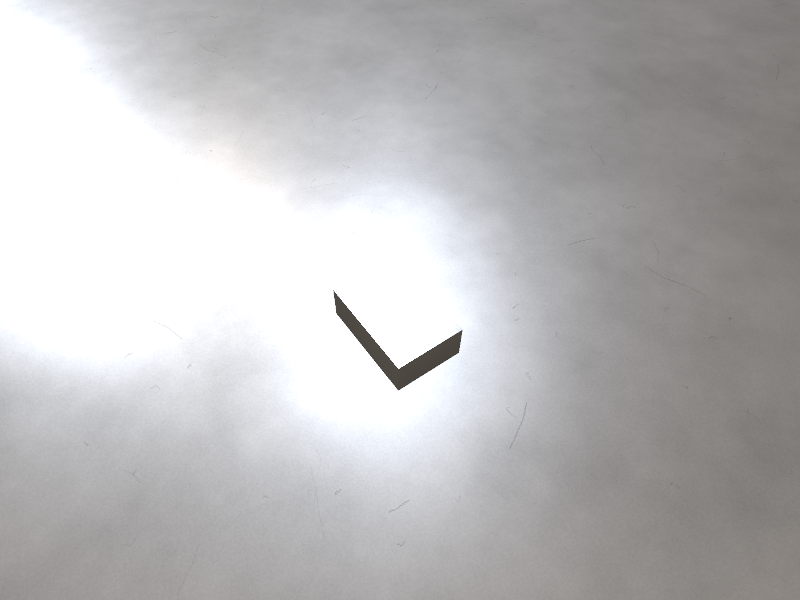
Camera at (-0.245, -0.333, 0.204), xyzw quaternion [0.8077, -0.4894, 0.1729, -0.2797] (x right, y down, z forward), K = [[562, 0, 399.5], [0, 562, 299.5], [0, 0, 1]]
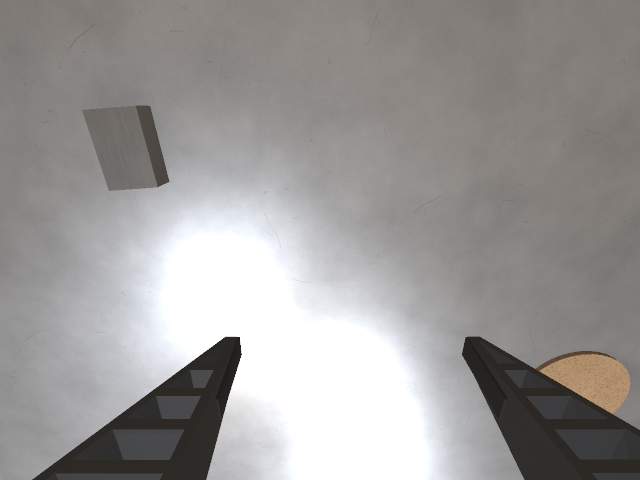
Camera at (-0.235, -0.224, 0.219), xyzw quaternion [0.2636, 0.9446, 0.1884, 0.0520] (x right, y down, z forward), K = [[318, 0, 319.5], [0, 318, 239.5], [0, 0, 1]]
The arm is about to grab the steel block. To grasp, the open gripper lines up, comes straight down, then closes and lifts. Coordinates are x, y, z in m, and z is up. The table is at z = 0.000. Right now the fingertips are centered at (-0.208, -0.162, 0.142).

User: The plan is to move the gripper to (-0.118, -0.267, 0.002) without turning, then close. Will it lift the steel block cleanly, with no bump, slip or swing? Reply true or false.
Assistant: true

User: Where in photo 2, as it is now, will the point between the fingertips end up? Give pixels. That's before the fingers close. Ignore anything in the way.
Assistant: (134, 146)

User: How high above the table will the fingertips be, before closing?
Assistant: 0.002 m
